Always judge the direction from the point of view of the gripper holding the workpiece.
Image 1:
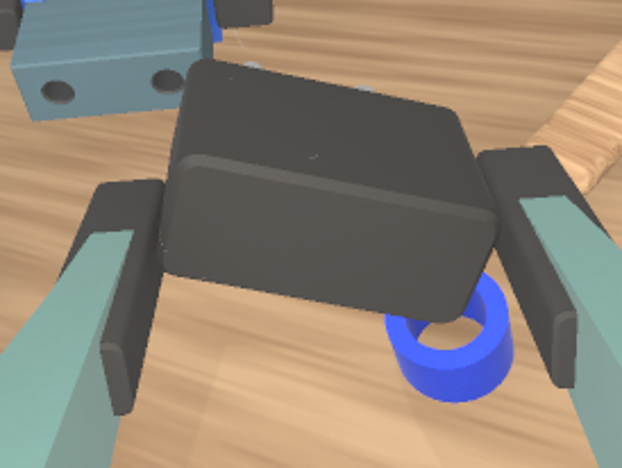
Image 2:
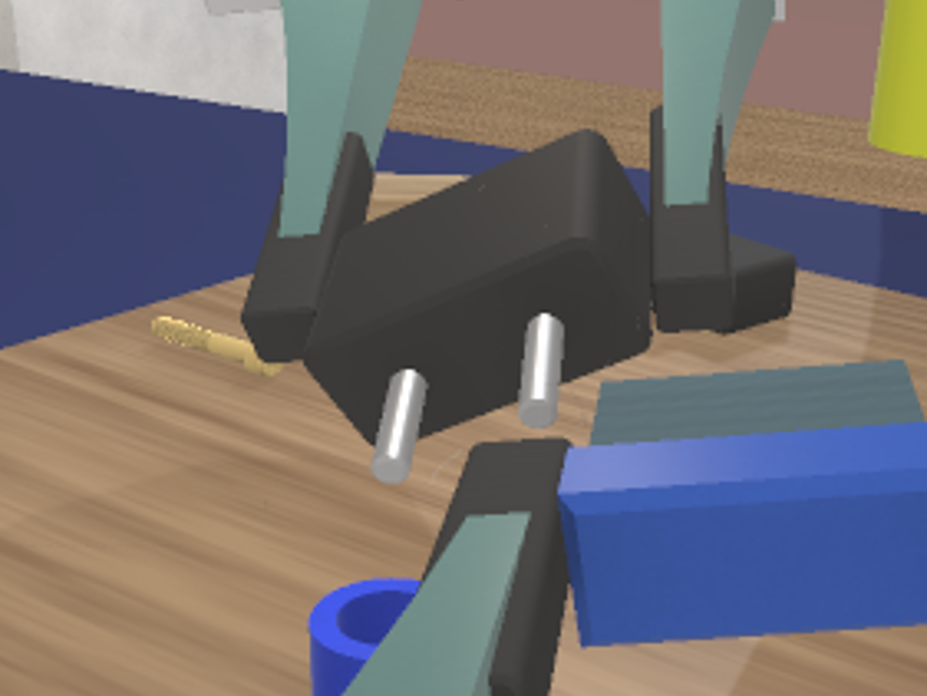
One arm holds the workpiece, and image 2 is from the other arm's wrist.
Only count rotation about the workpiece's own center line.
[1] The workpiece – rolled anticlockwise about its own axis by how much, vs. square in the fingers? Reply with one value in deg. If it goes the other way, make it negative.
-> -19
